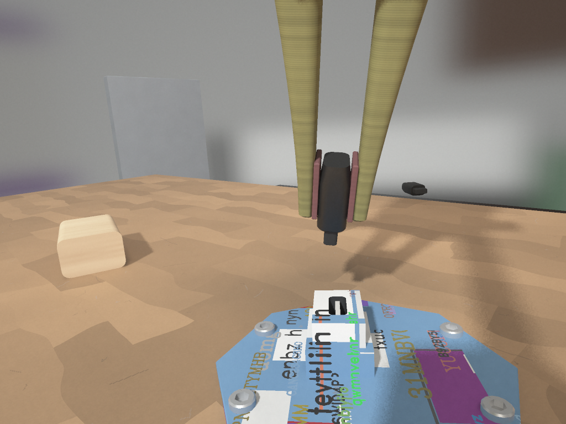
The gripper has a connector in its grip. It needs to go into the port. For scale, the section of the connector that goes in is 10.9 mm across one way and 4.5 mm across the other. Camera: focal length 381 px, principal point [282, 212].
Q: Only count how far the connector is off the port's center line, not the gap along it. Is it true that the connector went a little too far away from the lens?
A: Yes
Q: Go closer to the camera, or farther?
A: Closer.
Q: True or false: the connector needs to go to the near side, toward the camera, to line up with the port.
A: True
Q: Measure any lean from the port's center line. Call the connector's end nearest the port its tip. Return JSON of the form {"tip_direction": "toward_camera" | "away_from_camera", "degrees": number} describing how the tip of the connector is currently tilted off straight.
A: {"tip_direction": "away_from_camera", "degrees": 20}
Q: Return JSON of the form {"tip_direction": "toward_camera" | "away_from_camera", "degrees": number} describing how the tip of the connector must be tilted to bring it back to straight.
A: {"tip_direction": "toward_camera", "degrees": 20}
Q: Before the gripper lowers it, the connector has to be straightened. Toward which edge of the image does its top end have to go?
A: Left
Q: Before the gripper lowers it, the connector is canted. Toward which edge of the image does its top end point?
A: Right
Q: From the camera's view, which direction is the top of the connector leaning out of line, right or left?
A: Right
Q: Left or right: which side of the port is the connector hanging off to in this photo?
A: left
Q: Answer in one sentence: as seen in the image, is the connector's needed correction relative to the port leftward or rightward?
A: Its needed correction is rightward.
